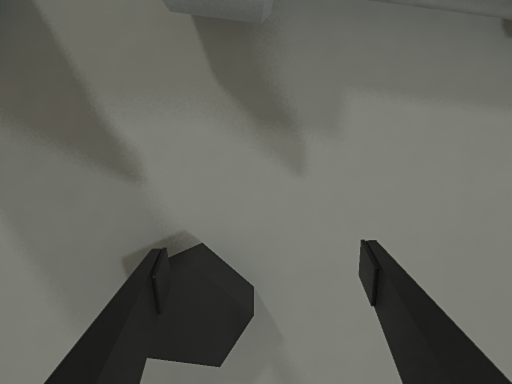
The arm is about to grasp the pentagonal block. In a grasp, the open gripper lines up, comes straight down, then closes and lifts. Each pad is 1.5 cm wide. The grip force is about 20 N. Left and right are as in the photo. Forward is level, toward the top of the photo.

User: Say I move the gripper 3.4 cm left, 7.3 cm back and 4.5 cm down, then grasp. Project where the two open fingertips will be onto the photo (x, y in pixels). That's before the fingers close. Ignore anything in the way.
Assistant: [133, 337] and [261, 332]

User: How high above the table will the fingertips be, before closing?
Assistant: 0.7 cm

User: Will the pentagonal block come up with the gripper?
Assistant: Yes

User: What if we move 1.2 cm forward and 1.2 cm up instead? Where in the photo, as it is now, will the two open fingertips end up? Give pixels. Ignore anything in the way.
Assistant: [159, 254] and [371, 246]

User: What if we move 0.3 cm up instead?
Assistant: [167, 269] and [361, 262]
